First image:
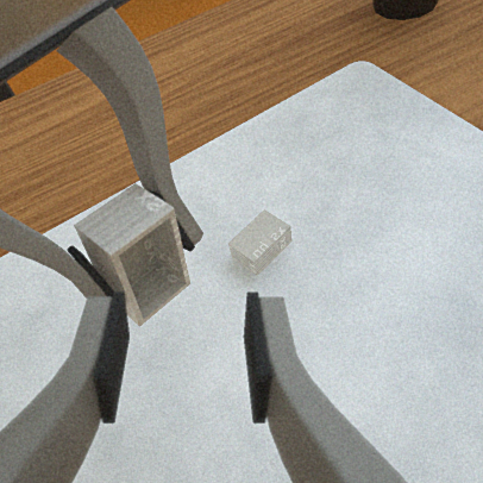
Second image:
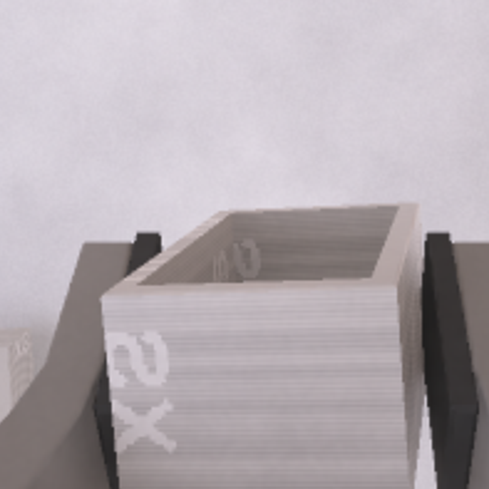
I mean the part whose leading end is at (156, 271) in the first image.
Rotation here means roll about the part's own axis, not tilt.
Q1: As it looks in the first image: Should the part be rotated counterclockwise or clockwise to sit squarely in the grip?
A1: counterclockwise
